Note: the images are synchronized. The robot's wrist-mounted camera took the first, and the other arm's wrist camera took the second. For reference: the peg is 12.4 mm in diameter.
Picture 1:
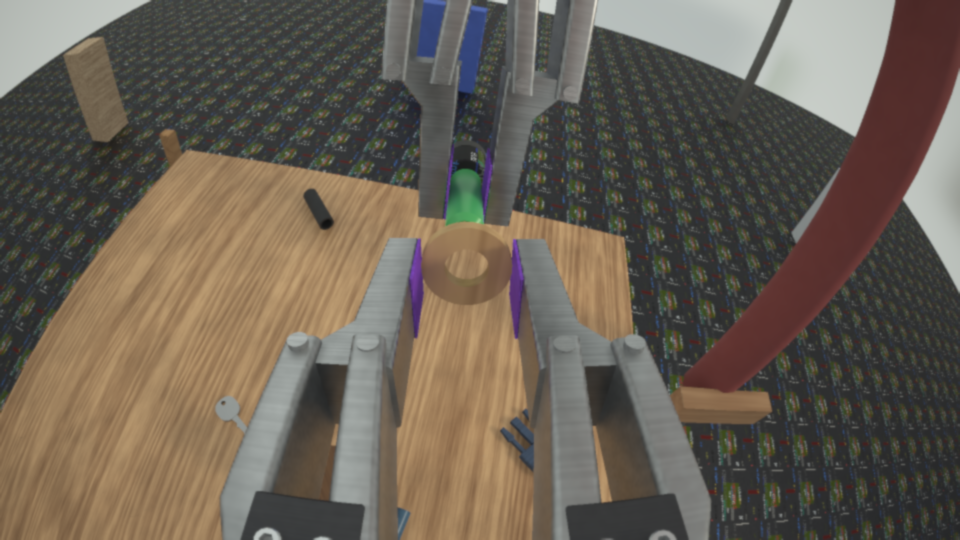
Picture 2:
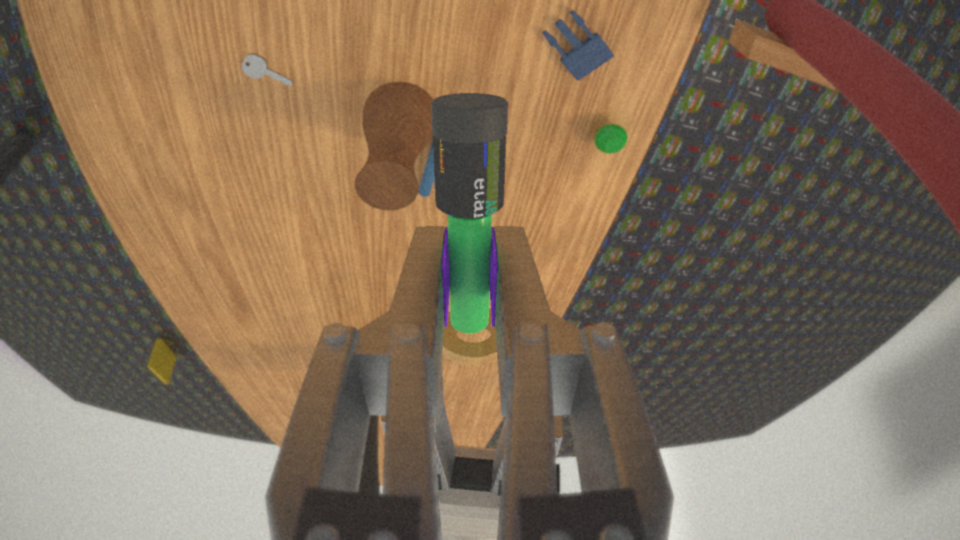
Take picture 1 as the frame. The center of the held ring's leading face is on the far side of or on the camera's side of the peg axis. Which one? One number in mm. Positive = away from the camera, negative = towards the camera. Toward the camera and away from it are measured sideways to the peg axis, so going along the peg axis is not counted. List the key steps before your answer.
Picture 1: leading end at (466, 261), peg at (464, 232)
Picture 2: leading end at (473, 329), peg at (469, 325)
Let g be the gap along the axis, d the offset away from picture 1's camera, and s the offset to the right in picture 1
s ≈ 0.8 mm
In picture 1 it looks 8.7 mm out along the axis: 0.47 g + 0.88 d - 0.01 s = 8.7
In picture 2 it looks 1.5 mm out along the axis: 0.75 g - 0.66 d + 0.07 s = 1.5
Solving: g = 7.2 mm, d = 6.0 mm
Answer: 6.0
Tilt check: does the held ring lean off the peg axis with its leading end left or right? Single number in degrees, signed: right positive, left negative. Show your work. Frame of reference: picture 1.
Leading end at (466, 261)
10 mm back along its center line: (466, 279)
If it were straight, that would be at (466, 279)
The difference has a component of 0.0 px left
At about 3.5 px/mm, that's 0.0 / 3.5 = 0.0 mm
Its rear end leans asin(0.0 / 10) = 0° that way
Answer: 0
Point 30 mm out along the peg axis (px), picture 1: (463, 288)
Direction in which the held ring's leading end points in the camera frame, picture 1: [0.00, -0.53, 0.85]
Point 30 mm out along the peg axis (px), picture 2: (469, 384)
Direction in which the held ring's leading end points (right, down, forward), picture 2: [0.00, -0.83, -0.56]
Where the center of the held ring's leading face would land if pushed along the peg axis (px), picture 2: (473, 313)
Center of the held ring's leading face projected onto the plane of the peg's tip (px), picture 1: (466, 249)
